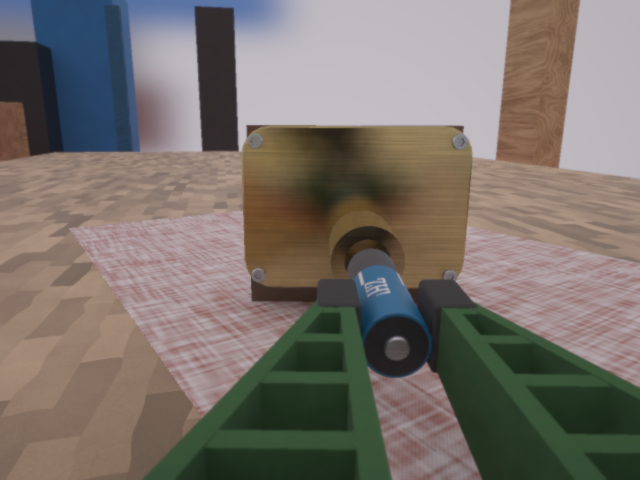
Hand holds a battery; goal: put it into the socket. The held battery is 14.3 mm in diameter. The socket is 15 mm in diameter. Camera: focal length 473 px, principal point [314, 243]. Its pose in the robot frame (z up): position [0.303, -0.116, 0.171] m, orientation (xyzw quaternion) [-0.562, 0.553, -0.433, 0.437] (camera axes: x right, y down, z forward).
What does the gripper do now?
It's lined up and straight, so push it straight in.
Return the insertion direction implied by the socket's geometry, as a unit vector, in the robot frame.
[1.00, 0.00, 0.00]
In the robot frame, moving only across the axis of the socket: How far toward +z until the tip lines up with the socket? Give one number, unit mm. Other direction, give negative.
-0.1
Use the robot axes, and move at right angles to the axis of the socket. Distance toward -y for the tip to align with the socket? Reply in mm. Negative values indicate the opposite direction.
0.0
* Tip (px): [370, 271]
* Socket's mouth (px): [367, 262]
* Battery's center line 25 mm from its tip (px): [381, 301]
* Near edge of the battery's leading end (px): [363, 249]
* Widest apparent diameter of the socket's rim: 47 px
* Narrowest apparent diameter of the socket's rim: 44 px
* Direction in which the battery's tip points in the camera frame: [0.01, -0.24, 0.97]
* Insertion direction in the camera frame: [0.02, -0.24, 0.97]
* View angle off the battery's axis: 18°
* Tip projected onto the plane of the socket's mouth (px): [367, 261]
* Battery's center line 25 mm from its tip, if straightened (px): [380, 301]
